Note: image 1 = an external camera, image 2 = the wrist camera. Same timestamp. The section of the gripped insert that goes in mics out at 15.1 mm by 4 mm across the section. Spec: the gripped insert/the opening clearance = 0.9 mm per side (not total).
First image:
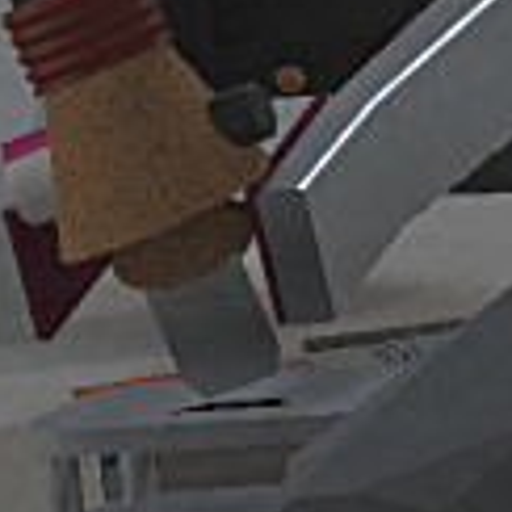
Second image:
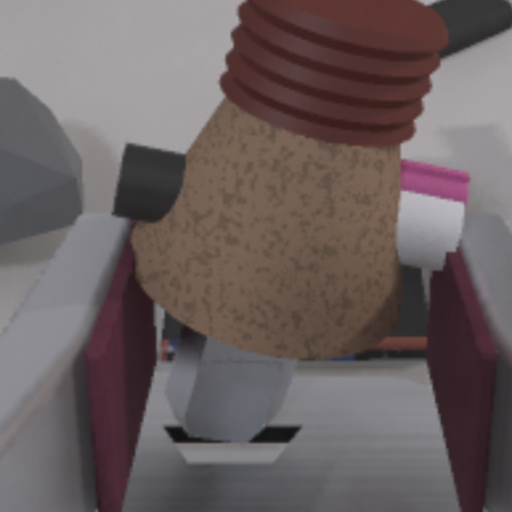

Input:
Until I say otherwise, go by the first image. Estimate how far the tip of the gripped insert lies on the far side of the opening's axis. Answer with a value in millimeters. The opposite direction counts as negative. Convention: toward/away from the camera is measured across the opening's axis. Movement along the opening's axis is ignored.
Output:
-0.4
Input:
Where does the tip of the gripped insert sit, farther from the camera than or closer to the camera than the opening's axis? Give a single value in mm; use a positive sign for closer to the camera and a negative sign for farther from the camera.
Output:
+0.4
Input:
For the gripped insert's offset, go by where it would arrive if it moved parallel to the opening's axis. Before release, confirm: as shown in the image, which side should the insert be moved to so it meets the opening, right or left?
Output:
Left
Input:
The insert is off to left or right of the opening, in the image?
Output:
Right
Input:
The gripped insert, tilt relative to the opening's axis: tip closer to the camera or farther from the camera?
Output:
farther
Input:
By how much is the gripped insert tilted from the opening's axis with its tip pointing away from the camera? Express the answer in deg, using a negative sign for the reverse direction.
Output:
+2
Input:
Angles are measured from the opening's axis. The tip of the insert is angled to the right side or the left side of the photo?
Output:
It is angled to the right side.
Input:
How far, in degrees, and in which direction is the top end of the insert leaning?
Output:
17° to the left
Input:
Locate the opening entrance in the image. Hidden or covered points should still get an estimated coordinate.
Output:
(236, 404)
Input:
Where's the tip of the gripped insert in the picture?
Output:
(246, 383)
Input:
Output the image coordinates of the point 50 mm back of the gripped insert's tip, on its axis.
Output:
(95, 48)
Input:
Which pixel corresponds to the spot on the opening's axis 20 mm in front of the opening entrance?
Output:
(218, 259)
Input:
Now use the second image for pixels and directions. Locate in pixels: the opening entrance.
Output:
(231, 444)
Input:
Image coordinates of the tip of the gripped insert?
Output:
(217, 432)
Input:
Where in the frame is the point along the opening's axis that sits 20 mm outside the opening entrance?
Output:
(225, 336)
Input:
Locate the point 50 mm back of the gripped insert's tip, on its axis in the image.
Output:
(325, 82)
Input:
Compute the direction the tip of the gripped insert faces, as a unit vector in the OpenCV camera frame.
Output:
[-0.27, 0.83, 0.48]
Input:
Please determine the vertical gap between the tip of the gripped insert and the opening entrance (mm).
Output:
2.8 mm
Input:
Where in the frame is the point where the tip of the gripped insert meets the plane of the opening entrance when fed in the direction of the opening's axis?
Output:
(218, 446)
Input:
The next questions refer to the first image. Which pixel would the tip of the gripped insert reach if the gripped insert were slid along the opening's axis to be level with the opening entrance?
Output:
(249, 403)
